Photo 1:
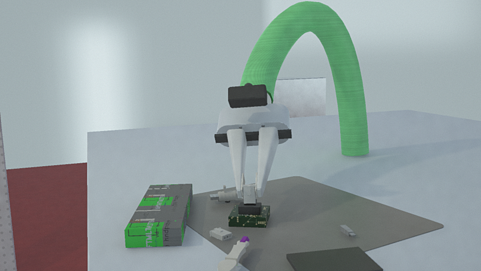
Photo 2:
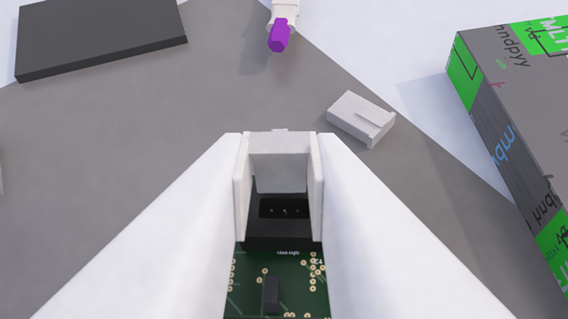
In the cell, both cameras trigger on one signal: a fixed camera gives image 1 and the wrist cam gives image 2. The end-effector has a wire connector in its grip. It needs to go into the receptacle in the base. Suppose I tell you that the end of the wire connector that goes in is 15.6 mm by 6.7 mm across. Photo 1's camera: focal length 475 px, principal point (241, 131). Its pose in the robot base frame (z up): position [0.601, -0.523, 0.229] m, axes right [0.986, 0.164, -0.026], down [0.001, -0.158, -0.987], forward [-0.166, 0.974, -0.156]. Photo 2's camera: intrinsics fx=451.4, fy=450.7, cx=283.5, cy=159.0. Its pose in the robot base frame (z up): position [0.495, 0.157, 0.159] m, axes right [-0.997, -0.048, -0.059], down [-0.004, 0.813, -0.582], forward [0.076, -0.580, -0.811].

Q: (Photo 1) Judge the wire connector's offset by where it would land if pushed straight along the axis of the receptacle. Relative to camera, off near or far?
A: Near

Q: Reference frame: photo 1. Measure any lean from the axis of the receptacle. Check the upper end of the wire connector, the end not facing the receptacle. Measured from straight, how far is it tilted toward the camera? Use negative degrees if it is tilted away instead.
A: -4°

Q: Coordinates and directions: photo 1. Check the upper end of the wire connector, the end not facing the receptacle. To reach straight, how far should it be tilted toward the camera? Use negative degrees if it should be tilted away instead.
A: 4°

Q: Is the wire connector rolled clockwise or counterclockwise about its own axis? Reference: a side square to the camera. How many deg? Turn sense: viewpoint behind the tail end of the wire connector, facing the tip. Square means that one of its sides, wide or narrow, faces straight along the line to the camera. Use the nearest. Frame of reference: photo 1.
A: Hard to tell from this view: somewhere between 38° clockwise and 2° counterclockwise. A closer look or another angle would help.

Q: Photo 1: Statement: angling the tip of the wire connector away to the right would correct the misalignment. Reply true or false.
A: false

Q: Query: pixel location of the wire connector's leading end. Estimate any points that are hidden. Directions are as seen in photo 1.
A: (249, 202)

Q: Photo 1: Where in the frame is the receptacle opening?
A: (250, 204)

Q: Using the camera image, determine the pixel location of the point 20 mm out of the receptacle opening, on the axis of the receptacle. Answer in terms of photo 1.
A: (249, 190)

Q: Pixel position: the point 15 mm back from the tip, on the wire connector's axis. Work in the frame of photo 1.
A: (249, 191)

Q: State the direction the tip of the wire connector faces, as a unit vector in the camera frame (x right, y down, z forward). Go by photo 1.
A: [0.06, 0.99, 0.08]

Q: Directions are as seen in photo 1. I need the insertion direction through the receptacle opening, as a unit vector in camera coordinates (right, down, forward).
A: [0.03, 0.99, 0.16]

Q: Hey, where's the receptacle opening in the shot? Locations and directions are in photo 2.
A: (284, 208)

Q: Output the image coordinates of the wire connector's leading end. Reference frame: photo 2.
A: (281, 184)

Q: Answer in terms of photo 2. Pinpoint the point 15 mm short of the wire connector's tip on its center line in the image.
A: (280, 159)

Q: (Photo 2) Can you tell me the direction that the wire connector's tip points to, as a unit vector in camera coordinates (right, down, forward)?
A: [0.02, 0.52, 0.85]

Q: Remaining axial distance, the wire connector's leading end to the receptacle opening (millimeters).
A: 4.5 mm

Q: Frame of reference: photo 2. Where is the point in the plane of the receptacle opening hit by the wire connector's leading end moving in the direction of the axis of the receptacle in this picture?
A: (282, 191)

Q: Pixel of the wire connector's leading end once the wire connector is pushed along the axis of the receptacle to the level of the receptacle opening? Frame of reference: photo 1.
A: (250, 206)
